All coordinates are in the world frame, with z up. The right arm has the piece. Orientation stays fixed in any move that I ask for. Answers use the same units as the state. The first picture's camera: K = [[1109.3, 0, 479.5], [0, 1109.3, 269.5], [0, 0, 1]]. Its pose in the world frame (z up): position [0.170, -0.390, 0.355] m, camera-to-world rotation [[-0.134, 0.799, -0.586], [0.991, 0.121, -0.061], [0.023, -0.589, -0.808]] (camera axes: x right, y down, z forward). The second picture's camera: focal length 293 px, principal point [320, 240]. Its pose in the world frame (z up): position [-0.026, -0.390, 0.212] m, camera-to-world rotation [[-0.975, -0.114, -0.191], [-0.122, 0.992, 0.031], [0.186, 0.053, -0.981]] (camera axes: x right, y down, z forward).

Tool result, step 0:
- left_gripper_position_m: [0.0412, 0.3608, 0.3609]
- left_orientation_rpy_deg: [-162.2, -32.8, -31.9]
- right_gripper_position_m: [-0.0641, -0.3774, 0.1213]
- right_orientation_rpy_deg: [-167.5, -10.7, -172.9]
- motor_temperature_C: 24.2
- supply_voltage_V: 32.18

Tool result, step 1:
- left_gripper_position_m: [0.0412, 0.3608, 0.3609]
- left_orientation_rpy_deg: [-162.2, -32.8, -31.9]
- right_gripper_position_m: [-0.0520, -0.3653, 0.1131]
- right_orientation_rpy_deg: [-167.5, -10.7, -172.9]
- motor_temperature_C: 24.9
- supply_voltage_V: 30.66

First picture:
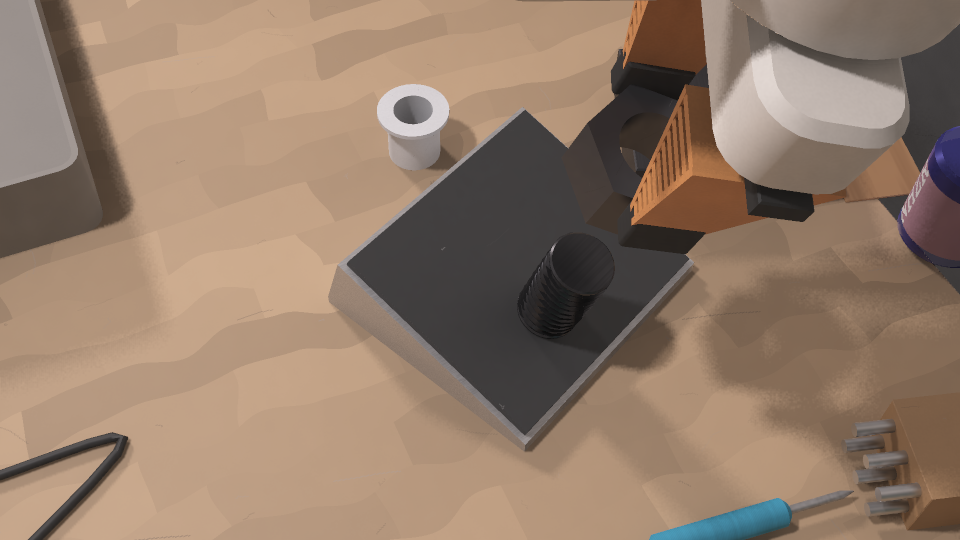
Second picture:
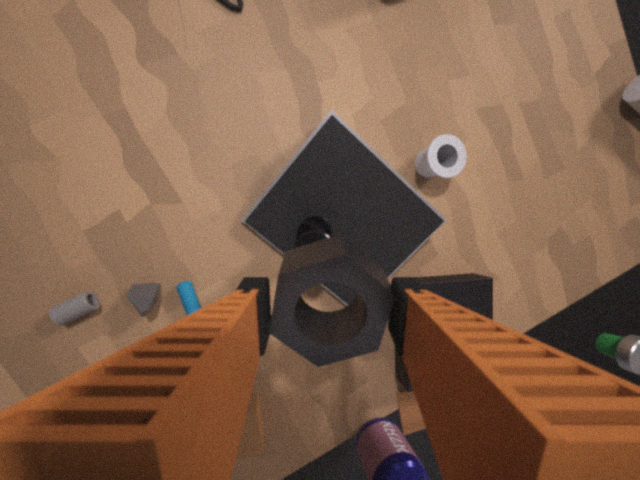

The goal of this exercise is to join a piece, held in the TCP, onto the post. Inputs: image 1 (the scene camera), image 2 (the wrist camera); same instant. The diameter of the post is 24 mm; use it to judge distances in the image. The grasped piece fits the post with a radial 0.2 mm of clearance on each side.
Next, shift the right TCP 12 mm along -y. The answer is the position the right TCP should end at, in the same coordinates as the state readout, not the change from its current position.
[-0.0520, -0.3773, 0.1131]

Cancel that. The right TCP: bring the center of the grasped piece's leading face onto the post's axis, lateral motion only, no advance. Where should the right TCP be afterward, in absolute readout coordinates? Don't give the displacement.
[-0.0455, -0.3645, 0.1119]
